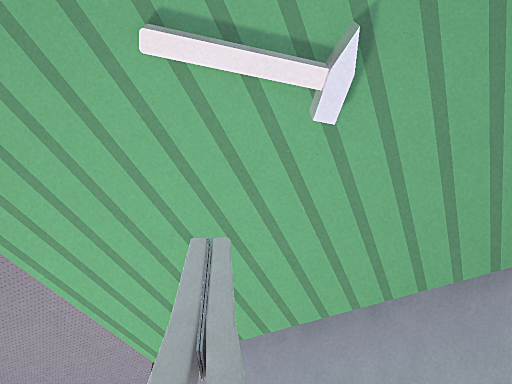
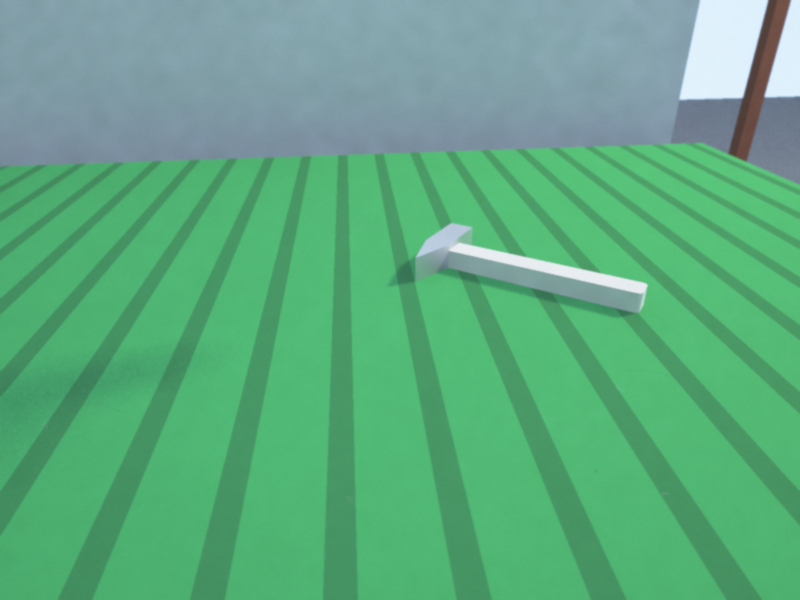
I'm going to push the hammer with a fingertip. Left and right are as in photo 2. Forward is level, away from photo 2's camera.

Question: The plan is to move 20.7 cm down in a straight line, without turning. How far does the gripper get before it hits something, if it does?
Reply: About 19.5 cm
